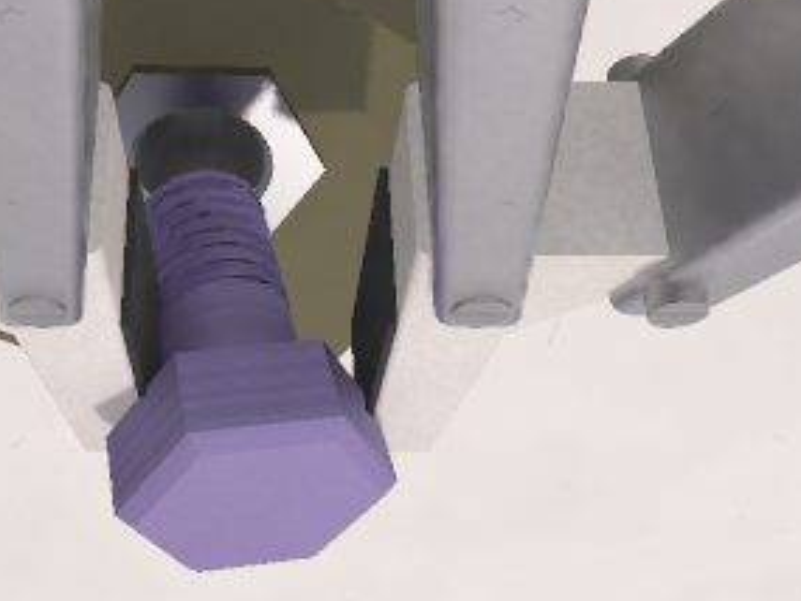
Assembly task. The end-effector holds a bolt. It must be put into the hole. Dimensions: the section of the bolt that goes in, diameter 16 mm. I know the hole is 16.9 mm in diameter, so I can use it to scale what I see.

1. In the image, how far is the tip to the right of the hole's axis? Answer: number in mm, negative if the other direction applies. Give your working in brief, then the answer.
Tip at (200, 215), hole at (200, 168)
Gap along the axis ≈ 9.3 mm
Pushed straight in, it lands at (199, 168)
Its miss has a component of 0.7 px to the left
Scale that way ≈ 7.74 px/mm
Offset = 0.7 / 7.74 = 0.1 mm
Answer: -0.1
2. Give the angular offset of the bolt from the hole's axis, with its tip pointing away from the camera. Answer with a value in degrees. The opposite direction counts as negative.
-2
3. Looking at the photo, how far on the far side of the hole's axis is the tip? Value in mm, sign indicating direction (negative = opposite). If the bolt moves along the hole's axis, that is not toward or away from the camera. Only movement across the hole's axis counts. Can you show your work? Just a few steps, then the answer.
Tip at (200, 215), hole at (200, 168)
Gap along the axis ≈ 9.3 mm
Pushed straight in, it lands at (199, 168)
Its miss has a component of 0.0 px further from the camera
Scale that way ≈ 6.17 px/mm
Offset = 0.0 / 6.17 = 0.0 mm
Answer: 0.0
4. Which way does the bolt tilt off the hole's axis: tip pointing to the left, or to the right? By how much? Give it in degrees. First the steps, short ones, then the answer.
Tip at (200, 215)
30 mm back along its center line: (240, 408)
If it were straight, that would be at (204, 403)
The difference has a component of 35.9 px to the right
At about 9.47 px/mm, that's 35.9 / 9.47 = 3.8 mm
Its tail end leans asin(3.8 / 30) = 7° that way, so its tip points to the left
Answer: left, 7°
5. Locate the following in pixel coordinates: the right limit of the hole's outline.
(265, 167)
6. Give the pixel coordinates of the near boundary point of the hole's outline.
(199, 114)
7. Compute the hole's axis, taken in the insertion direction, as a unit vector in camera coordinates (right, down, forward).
[-0.05, -0.75, 0.66]
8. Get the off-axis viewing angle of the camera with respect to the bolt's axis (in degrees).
44°
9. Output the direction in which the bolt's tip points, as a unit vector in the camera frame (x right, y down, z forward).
[-0.17, -0.77, 0.62]
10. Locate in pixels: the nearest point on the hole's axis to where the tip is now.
(201, 215)
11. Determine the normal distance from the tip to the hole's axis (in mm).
0.1 mm
